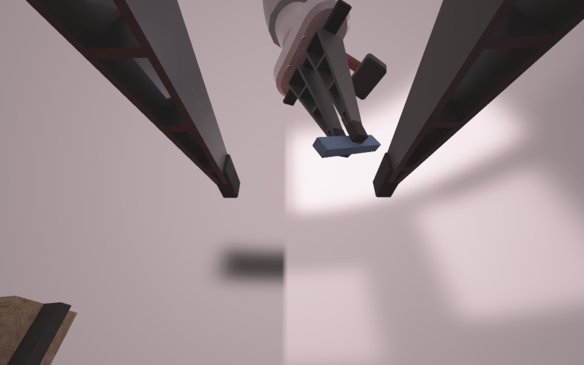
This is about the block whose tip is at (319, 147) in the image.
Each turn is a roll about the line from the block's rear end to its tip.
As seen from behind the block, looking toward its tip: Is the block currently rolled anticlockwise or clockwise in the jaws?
Clockwise
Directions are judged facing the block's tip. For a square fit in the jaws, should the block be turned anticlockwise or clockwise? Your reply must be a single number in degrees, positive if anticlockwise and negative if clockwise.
-7
